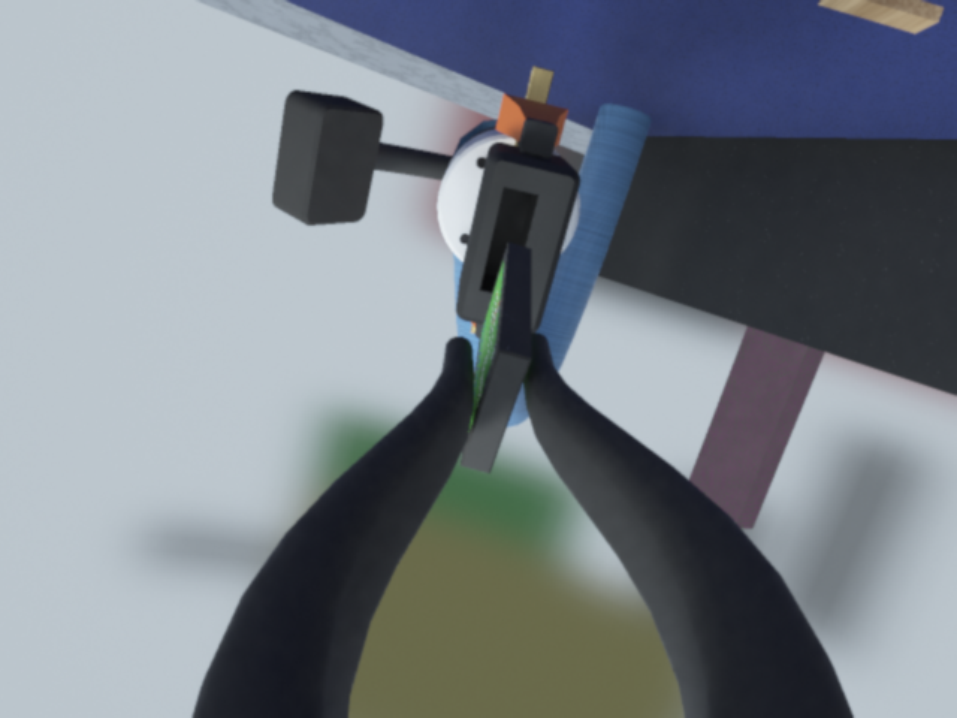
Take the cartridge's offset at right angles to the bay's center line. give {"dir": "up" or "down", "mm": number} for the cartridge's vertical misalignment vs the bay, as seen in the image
{"dir": "down", "mm": 8.2}
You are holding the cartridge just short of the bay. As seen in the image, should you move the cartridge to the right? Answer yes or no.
Yes
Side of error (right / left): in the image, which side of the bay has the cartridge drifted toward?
Left
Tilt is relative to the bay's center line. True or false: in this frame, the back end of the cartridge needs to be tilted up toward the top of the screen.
True
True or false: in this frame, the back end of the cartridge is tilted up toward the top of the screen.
False
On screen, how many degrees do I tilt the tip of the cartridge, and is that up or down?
6°, down
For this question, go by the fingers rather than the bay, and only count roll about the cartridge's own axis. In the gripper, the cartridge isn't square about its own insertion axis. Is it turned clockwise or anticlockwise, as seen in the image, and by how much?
clockwise, 18°
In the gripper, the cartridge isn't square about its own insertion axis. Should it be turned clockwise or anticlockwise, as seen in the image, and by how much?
anticlockwise, 18°
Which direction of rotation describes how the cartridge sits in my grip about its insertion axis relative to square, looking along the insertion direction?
Clockwise
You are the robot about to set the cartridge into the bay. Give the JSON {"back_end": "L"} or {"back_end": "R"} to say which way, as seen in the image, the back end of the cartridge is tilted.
{"back_end": "L"}
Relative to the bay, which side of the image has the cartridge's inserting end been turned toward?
Right
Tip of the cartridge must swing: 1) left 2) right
1
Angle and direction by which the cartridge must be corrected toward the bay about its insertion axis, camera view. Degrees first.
3° counterclockwise
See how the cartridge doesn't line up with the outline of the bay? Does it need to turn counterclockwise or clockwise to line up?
counterclockwise
